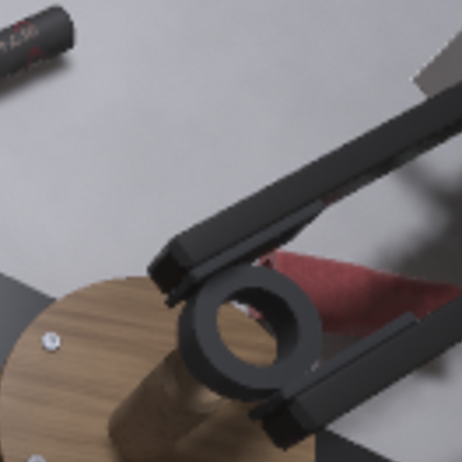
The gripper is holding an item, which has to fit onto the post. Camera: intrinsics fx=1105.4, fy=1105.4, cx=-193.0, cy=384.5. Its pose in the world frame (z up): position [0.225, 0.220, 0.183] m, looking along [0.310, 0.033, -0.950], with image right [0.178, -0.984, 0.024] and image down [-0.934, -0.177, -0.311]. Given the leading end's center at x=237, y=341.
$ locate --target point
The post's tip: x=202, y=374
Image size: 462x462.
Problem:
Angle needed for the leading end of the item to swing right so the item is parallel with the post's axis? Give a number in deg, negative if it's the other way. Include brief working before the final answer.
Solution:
Leading end at x=237, y=341
10 mm back along its center line: x=259, y=325
If it were straight, that would be at x=256, y=324
The difference has a component of 2.9 px right
At about 4.8 px/mm, that's 2.9 / 4.8 = 0.6 mm
Its back end leans asin(0.6 / 10) = 3° that way, so its leading end points left
Final answer: 3
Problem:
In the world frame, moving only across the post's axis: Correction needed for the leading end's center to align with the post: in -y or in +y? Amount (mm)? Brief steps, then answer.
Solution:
Move right ≈ -4.0 mm, along [0.18, -0.98, 0.00]
Move down in the image ≈ 3.8 mm, along [-0.98, -0.18, 0.00]
y: -4.0 × -0.98 + 3.8 × -0.18 = 3.2 mm
Final answer: +y, 3.2 mm
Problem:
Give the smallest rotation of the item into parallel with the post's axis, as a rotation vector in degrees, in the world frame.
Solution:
[-4, 0, 0]
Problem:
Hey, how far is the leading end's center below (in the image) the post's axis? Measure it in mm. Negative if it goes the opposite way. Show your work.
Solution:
Leading end at x=237, y=341, post at x=202, y=374
Gap along the axis ≈ 11.4 mm
Pushed straight on, it lands at x=217, y=358
Its miss has a component of 16.3 px up in the image
Scale that way ≈ 4.25 px/mm
Offset = 16.3 / 4.25 = 3.8 mm
Final answer: -3.8
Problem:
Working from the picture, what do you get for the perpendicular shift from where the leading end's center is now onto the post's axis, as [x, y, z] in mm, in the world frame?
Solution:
[-4.5, 3.3, 0.0]
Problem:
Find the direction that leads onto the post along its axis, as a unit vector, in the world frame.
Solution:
[0.00, 0.00, -1.00]
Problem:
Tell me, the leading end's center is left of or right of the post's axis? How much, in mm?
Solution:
Right, 4.0 mm
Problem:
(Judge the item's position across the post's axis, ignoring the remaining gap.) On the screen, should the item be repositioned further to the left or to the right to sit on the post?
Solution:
It should be repositioned further to the left.
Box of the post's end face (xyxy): [173, 348, 230, 401]
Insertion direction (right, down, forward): [-0.02, 0.31, 0.95]
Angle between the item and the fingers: 92°
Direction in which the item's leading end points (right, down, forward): [-0.08, 0.29, 0.95]
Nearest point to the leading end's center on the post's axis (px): x=221, y=357
